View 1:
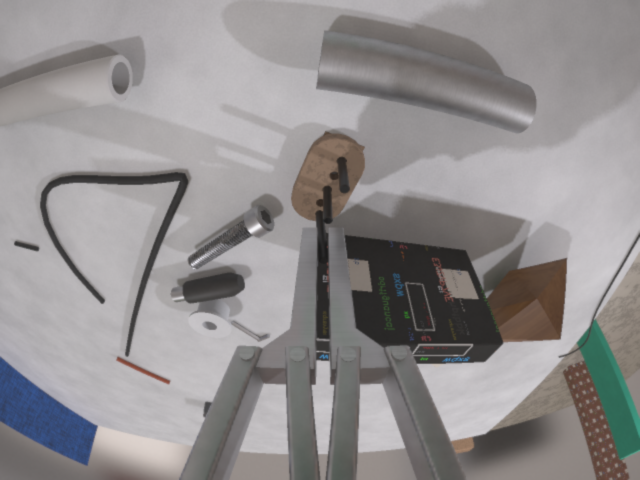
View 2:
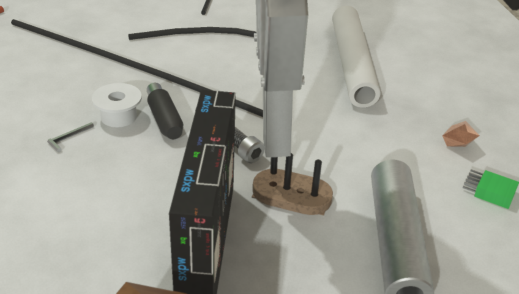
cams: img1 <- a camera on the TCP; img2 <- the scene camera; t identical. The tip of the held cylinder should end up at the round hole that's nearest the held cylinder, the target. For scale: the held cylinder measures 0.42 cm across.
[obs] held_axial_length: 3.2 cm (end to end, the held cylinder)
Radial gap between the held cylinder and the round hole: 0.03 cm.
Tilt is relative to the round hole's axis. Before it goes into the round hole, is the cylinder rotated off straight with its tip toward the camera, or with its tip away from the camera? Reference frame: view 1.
It's rotated with its tip toward the camera.

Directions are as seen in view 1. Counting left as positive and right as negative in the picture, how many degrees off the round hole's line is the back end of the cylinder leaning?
-3.8°

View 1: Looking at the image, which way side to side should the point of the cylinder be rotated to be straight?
Right

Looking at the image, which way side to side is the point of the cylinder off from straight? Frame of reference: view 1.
Left
